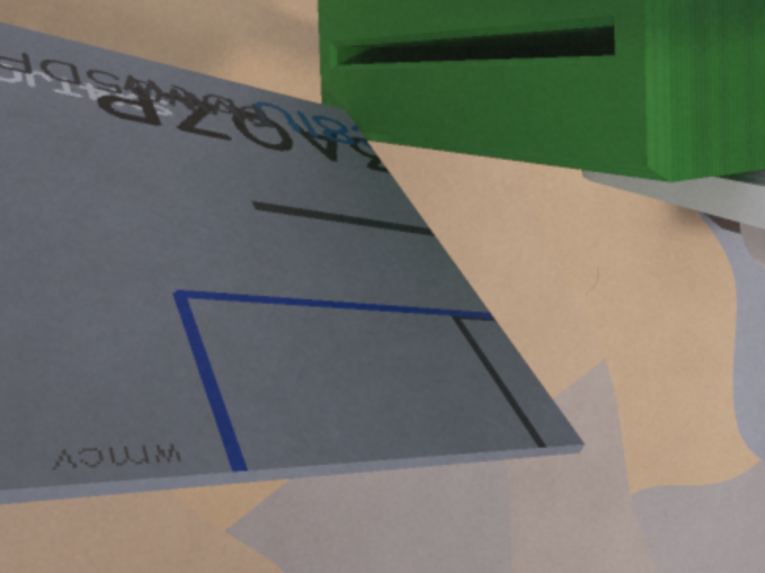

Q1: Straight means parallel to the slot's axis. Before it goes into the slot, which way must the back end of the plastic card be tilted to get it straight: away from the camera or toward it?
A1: The back end must be tilted 10° away from the camera.

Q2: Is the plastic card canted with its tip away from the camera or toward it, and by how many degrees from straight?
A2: Tip away from the camera, 10°

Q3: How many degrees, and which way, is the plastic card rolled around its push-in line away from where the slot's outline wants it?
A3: 28° clockwise.

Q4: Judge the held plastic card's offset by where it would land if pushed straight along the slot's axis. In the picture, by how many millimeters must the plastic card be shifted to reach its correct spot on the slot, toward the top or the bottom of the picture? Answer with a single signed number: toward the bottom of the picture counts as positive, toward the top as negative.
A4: -19.4 mm

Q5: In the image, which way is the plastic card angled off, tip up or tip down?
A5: Tip down

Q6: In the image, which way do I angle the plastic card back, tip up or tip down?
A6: Tip up

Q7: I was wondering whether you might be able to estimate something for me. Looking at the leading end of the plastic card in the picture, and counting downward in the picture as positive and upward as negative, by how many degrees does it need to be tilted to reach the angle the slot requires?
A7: -15°
